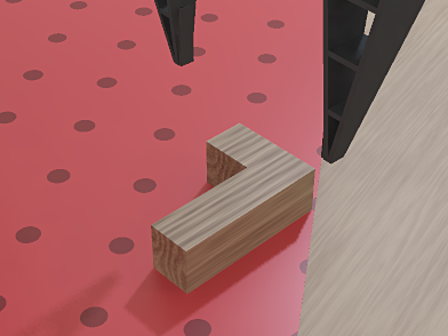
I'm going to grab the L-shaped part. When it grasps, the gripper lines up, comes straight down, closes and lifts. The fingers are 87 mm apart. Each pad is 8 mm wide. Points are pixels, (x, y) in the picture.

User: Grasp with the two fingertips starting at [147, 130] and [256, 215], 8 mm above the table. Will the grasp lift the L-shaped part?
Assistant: No
